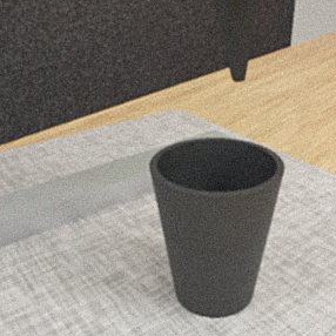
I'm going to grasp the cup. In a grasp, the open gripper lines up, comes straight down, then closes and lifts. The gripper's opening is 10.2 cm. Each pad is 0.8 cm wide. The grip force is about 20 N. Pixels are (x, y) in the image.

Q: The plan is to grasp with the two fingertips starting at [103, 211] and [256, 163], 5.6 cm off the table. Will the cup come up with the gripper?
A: No
